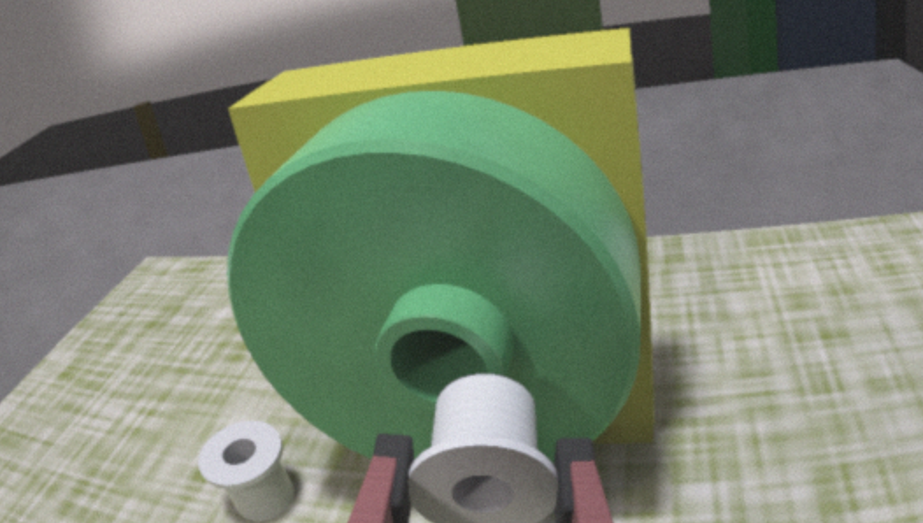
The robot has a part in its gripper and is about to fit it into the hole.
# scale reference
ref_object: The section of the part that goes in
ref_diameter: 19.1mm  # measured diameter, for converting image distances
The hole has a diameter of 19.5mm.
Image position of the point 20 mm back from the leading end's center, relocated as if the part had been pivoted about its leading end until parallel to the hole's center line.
[463, 491]

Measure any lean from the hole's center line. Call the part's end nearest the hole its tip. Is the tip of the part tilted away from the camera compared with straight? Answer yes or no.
yes

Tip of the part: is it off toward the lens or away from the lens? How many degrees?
Away from the lens, 4°

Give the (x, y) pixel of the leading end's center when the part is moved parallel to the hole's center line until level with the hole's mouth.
[489, 397]

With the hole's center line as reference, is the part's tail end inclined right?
yes

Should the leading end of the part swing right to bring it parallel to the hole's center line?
yes

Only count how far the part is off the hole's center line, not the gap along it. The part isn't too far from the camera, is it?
Yes, it is.

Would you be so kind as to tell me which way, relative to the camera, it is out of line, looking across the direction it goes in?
Away from the camera

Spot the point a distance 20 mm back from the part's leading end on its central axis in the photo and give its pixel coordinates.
[483, 490]

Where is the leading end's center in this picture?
[485, 410]

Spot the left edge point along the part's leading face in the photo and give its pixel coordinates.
[437, 401]

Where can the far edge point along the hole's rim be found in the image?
[428, 400]

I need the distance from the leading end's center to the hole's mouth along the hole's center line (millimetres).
3.7 mm

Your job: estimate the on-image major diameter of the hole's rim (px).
100 px

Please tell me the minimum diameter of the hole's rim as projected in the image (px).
70 px

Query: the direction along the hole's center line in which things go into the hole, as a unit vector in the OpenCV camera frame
[0.19, -0.41, 0.89]

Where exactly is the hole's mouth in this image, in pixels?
[437, 368]

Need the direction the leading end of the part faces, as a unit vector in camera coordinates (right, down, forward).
[0.02, -0.39, 0.92]
